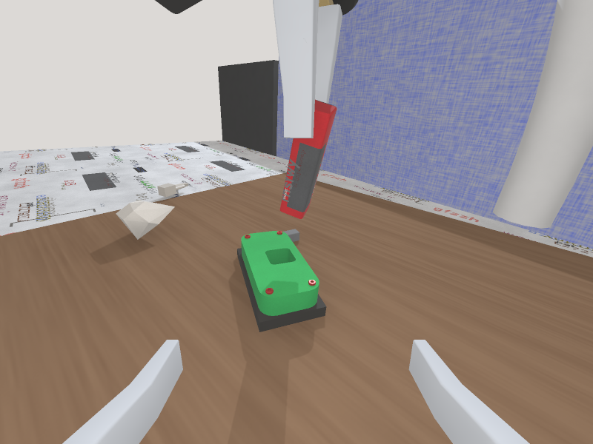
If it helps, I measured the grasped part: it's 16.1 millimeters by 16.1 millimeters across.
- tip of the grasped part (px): (294, 209)
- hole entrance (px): (280, 255)
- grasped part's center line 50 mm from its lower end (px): (311, 138)
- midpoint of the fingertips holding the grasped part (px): (306, 140)
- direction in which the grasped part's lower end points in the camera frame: [-0.18, 0.72, 0.67]
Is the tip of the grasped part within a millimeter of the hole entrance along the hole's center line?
no
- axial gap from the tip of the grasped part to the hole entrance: 32.2 mm
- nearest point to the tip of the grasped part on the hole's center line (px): (281, 213)
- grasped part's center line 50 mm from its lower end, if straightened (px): (299, 129)
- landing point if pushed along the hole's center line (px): (292, 250)
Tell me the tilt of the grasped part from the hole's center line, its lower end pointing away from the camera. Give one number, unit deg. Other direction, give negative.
+17.4
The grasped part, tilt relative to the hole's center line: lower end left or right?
left
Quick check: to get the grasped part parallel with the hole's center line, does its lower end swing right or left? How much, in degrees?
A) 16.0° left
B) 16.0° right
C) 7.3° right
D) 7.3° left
C
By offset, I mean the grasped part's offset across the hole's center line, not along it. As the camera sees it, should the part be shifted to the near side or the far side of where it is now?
the near side
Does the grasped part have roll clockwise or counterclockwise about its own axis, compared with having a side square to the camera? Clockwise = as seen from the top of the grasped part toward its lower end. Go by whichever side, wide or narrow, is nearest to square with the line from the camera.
clockwise
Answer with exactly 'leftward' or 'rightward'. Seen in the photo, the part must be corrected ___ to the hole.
leftward
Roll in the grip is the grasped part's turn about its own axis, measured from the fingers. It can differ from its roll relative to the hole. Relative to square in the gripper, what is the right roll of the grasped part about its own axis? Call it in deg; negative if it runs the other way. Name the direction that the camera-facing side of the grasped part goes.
+4.0
